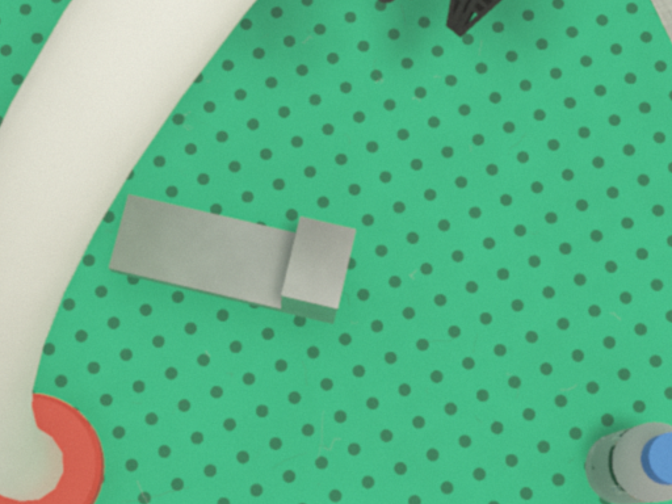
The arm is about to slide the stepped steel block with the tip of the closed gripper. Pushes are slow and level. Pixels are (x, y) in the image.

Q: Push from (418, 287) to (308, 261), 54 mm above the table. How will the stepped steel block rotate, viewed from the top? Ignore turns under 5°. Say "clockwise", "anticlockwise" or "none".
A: none
